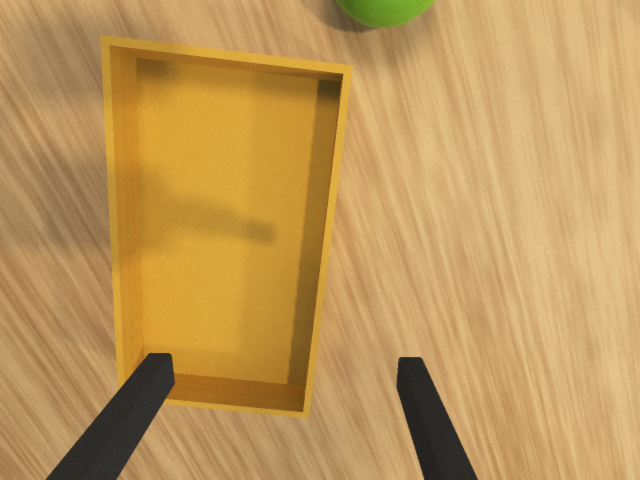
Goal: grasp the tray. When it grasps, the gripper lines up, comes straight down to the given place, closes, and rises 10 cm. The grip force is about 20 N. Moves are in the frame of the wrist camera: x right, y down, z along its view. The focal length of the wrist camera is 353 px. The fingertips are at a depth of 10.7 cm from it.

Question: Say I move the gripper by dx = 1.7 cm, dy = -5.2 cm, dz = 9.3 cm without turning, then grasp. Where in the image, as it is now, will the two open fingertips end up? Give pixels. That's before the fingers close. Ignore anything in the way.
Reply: (273, 215) and (390, 217)

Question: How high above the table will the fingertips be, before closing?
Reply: 1.3 cm

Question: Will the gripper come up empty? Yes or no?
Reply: No
